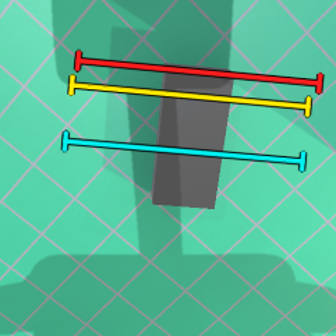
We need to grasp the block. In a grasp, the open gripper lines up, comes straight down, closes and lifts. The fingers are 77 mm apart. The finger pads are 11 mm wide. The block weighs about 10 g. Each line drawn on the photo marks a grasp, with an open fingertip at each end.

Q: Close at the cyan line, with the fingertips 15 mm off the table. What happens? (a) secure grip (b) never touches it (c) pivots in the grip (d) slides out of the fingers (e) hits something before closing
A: b
